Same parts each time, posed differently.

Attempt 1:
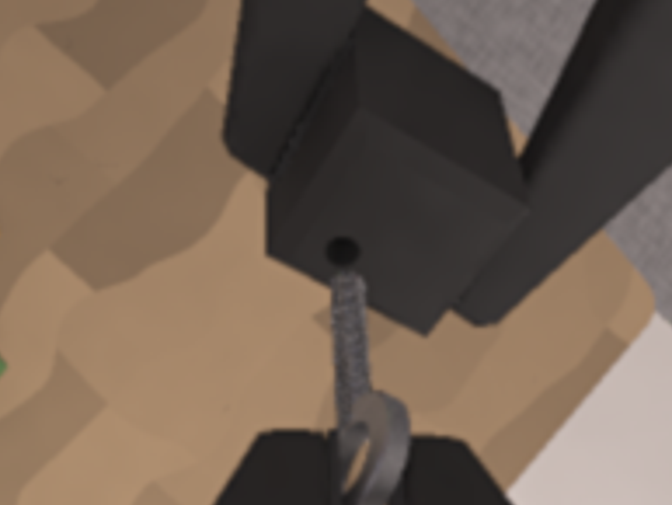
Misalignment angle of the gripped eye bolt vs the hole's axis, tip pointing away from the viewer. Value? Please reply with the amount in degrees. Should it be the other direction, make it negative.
0
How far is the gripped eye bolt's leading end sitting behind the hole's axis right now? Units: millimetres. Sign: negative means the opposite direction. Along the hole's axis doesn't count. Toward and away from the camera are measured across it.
-2.0
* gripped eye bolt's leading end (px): [347, 286]
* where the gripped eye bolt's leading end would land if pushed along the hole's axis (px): [344, 236]

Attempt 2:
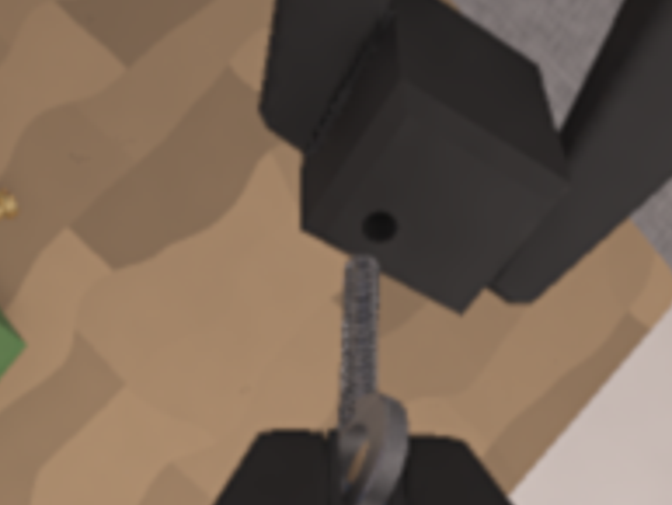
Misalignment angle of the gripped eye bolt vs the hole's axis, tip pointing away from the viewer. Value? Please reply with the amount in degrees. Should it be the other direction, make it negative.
-4
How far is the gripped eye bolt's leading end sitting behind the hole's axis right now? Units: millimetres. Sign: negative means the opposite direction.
-1.7
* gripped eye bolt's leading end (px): [361, 267]
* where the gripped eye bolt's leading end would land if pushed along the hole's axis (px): [359, 215]
